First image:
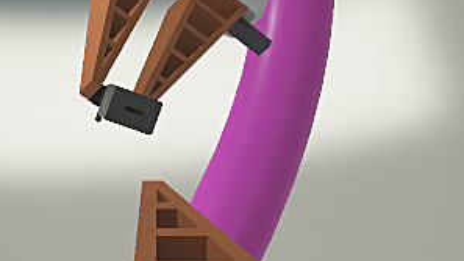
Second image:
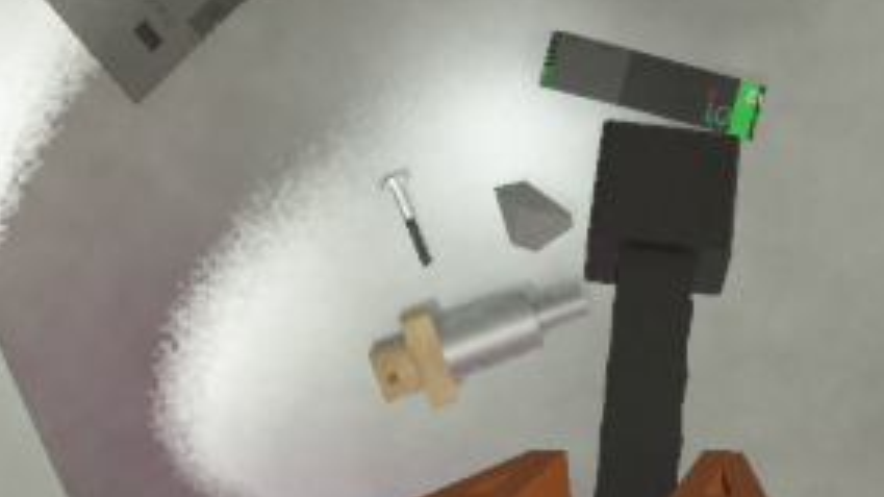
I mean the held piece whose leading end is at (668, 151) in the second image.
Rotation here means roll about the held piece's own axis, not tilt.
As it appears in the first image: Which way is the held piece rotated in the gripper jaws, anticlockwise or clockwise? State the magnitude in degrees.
Anticlockwise, 15°

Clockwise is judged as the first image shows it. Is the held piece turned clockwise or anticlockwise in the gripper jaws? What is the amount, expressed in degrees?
Anticlockwise, 15°

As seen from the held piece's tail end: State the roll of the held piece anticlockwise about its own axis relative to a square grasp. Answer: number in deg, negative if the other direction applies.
-15
